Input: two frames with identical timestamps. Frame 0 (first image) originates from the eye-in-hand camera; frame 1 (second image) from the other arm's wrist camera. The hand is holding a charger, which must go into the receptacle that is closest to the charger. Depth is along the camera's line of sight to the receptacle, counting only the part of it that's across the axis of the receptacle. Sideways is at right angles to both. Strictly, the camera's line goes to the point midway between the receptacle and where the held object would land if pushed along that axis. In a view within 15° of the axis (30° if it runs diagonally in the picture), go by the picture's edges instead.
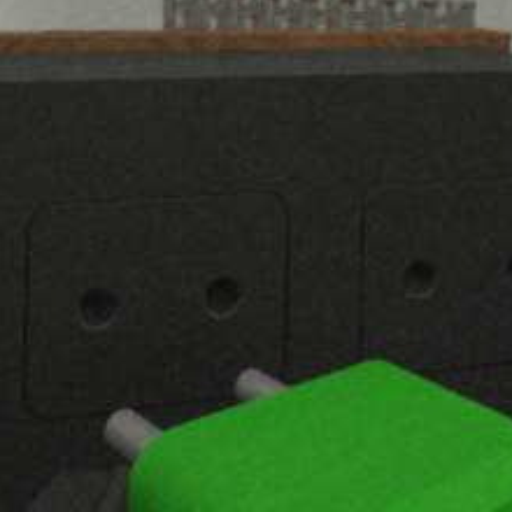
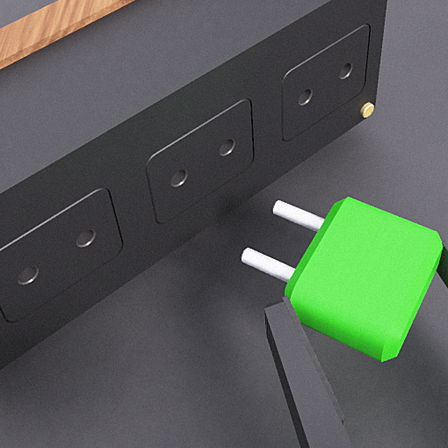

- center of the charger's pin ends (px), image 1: (185,404)
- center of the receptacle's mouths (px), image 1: (161,302)
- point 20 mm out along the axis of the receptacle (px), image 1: (188,349)
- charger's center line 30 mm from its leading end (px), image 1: (337,500)
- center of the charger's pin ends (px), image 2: (259,229)
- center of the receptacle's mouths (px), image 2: (203,162)
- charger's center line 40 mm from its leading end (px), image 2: (390,286)
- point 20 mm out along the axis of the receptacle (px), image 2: (245,200)
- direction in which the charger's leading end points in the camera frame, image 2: [-0.86, -0.33, 0.40]
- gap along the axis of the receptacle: 28.7 mm
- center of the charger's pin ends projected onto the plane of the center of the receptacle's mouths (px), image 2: (199,173)
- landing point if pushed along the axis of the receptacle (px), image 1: (147,328)
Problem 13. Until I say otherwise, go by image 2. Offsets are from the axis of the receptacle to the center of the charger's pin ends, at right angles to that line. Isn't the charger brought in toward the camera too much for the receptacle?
No
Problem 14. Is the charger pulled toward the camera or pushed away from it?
pushed
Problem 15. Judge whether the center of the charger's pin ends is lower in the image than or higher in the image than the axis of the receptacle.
lower
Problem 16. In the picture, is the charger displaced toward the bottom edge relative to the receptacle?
Yes
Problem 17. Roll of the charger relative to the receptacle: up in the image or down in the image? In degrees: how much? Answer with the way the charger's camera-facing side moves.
down, 1°
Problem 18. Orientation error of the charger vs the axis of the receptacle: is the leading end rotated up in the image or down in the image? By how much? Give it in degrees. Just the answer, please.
down, 18°
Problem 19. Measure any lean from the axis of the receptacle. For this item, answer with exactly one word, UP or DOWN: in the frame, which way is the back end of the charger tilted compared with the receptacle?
UP
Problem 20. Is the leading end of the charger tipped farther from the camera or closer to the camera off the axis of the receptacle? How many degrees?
closer, 10°
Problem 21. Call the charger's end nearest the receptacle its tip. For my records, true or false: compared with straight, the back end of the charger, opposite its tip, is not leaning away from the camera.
False
